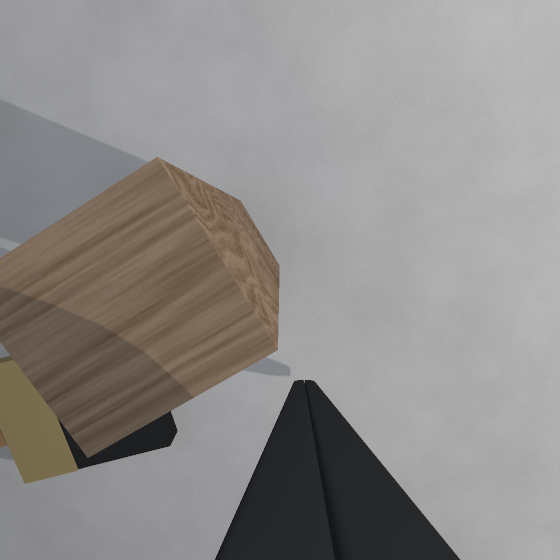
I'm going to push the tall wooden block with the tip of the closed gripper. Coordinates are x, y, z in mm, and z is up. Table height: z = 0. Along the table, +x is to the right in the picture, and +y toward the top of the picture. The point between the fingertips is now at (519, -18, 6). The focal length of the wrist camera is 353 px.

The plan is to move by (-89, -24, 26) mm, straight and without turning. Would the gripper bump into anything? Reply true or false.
false
